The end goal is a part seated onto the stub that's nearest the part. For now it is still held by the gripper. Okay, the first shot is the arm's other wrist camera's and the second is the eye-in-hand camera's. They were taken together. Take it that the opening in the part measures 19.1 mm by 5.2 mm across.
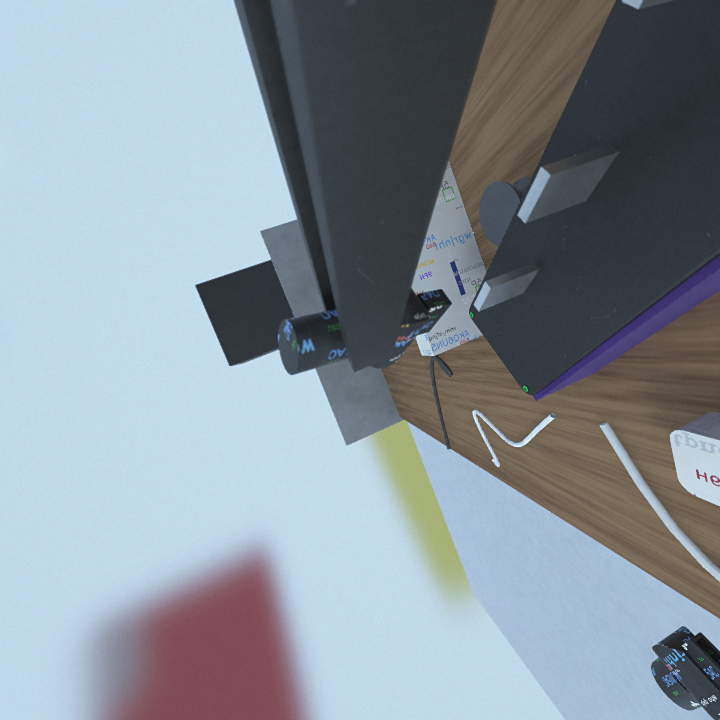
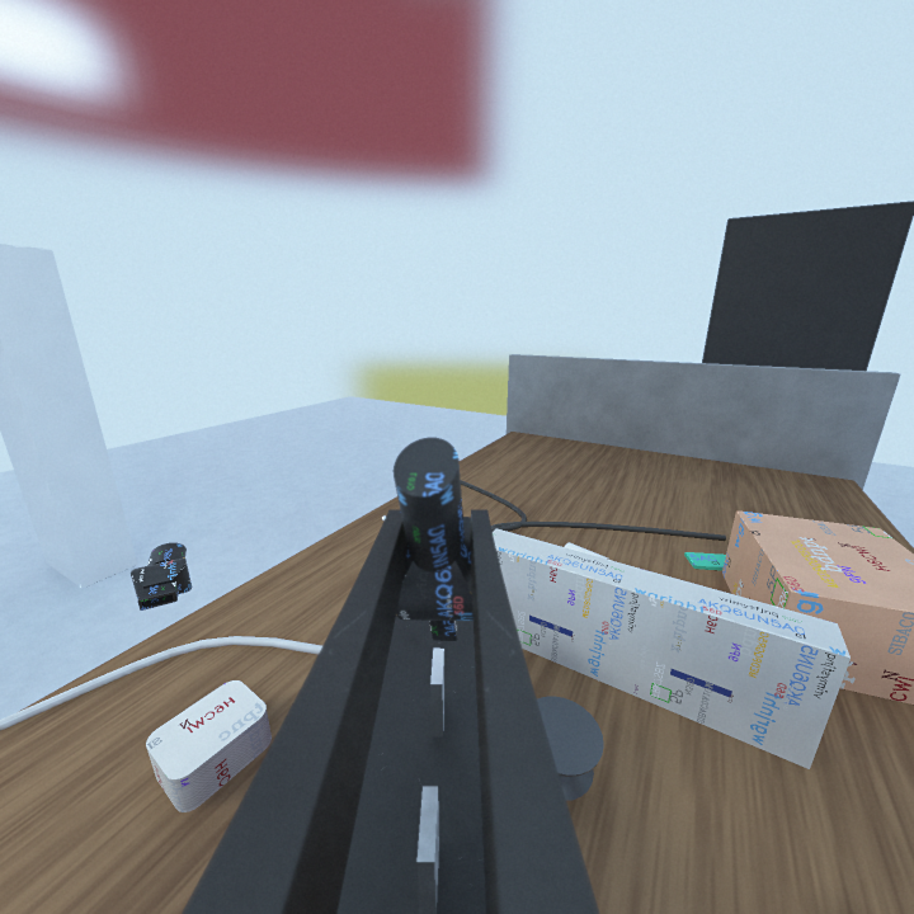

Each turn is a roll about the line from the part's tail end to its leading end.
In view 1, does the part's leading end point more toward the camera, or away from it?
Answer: Away
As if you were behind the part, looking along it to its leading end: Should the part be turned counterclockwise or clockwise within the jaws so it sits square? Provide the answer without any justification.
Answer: Counterclockwise
